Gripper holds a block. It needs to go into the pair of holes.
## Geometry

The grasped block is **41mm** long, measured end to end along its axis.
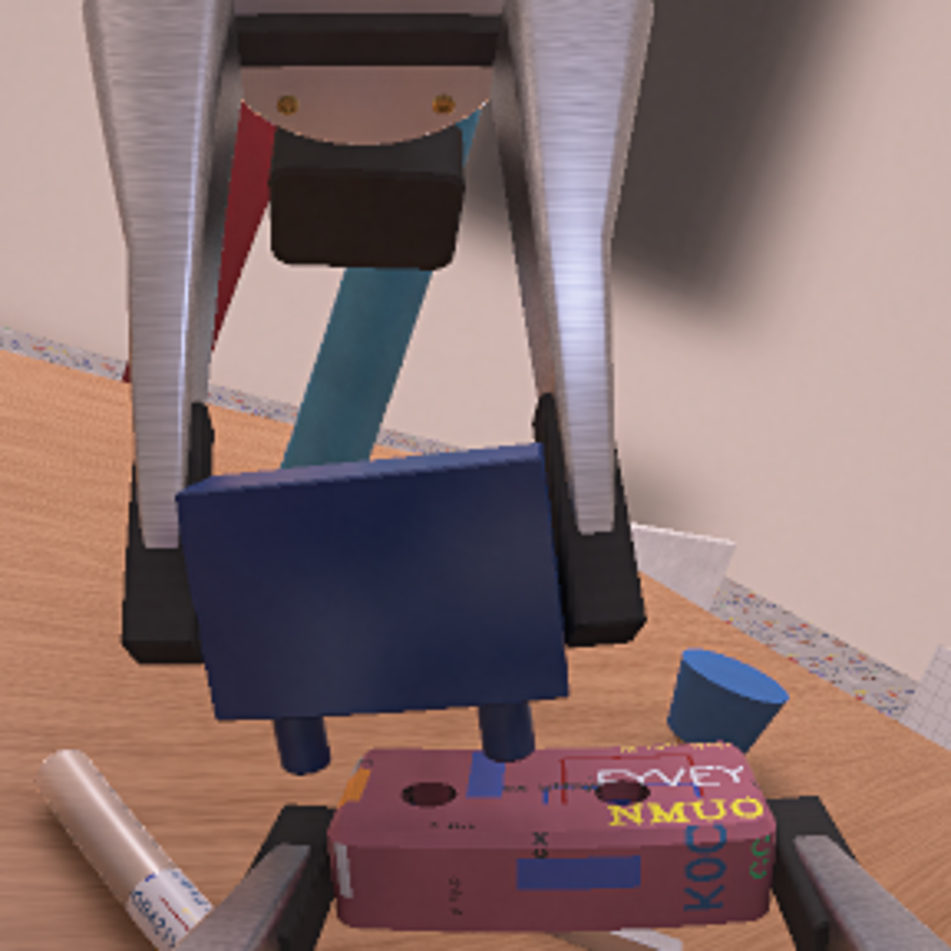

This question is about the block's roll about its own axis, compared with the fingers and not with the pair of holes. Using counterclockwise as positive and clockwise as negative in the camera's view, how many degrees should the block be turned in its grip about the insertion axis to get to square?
+11°
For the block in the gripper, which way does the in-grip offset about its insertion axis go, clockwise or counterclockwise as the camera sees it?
clockwise
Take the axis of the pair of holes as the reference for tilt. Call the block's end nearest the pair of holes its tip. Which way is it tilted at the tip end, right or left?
right
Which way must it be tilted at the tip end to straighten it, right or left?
left
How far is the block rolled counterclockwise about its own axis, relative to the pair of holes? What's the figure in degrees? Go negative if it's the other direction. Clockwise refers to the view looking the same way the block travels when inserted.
0
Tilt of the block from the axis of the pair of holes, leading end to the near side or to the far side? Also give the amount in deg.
1° to the near side
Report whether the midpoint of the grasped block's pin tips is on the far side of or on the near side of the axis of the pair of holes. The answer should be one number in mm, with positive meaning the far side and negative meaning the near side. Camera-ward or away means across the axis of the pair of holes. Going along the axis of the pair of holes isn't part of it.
-6.7
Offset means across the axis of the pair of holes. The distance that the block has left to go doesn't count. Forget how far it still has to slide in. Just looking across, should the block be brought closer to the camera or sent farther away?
farther away
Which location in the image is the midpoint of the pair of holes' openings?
[525, 794]
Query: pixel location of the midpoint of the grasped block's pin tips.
[406, 761]
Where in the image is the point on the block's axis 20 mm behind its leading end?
[384, 624]
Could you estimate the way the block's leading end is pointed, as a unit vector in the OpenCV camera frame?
[0.11, 0.99, 0.03]
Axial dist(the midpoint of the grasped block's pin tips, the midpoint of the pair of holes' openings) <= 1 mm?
No
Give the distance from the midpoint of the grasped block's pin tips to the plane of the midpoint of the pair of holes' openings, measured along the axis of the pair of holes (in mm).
9.3
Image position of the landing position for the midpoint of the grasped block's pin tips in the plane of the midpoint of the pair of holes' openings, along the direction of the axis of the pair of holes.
[410, 820]
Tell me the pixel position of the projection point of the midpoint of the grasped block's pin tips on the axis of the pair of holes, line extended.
[523, 737]
